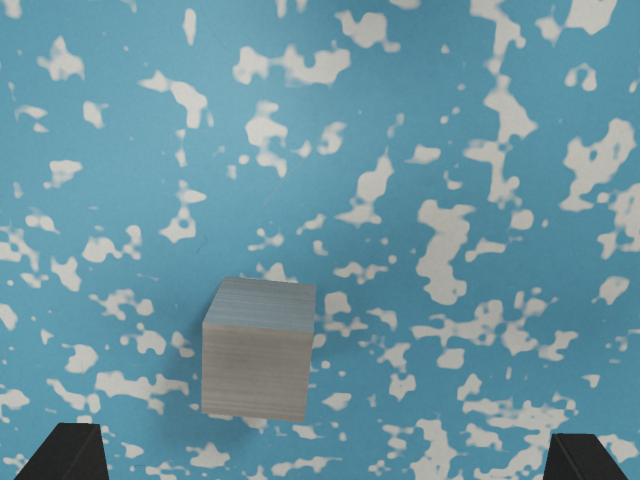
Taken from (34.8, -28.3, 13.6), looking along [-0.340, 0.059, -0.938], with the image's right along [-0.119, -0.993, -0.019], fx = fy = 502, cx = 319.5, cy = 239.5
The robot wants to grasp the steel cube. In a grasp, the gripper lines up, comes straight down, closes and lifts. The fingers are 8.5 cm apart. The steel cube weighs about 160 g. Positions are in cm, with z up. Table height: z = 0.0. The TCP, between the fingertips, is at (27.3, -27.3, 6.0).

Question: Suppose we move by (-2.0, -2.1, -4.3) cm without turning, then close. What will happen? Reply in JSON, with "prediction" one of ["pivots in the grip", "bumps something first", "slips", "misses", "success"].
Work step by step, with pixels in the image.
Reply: Open fingertips: (260, 399) and (556, 405)
Their height above the table: 1.6 cm
Way in: a finger hits the steel cube at (253, 395).
Answer: {"prediction": "bumps something first"}
